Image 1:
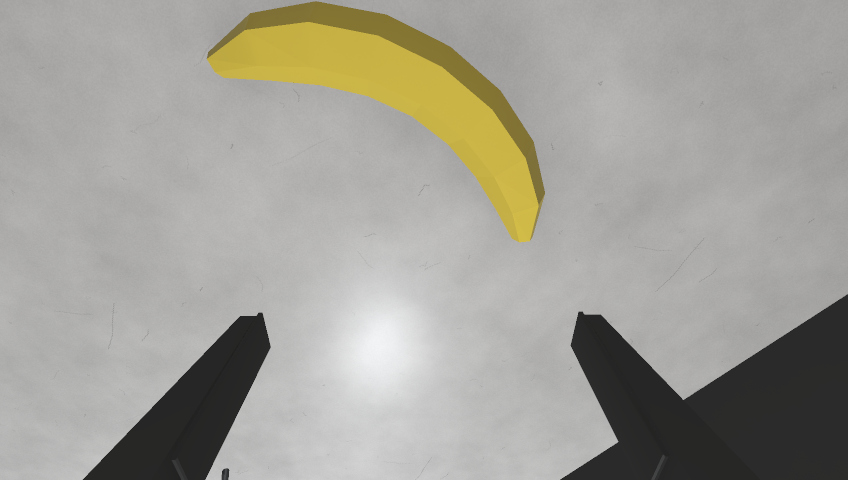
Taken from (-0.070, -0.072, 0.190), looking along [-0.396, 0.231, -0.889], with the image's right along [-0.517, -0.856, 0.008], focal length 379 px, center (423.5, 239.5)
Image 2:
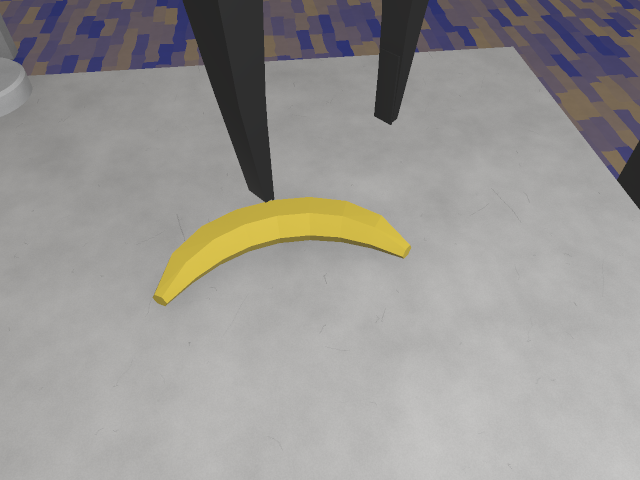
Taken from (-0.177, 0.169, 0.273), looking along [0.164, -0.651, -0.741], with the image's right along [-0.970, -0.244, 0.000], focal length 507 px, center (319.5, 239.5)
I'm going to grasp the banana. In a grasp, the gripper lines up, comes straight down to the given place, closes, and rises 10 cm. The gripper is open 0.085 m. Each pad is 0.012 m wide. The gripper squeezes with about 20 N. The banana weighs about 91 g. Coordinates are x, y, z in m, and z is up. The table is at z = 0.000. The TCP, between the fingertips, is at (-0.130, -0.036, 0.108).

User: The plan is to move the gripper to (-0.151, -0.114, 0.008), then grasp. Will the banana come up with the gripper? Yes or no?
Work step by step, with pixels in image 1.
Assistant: Open fingertips: (493, 154) and (668, 154)
Their height above the table: 0.008 m
Way in: a finger hits the banana at (500, 151).
Answer: No

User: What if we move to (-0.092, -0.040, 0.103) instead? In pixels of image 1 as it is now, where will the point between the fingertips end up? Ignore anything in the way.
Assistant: (355, 205)

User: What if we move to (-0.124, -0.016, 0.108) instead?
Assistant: (351, 343)
